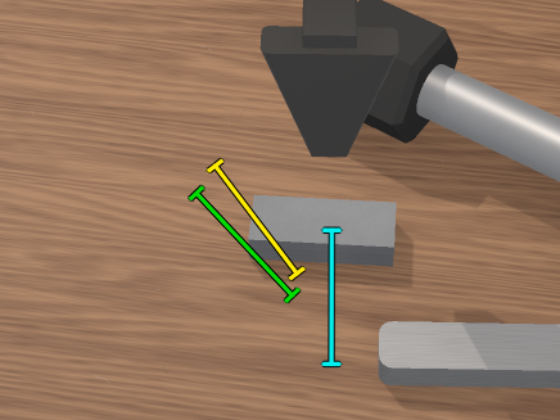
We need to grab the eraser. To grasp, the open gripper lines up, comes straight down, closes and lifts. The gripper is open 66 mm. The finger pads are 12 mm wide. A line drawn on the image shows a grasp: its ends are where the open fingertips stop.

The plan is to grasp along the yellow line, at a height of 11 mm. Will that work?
No
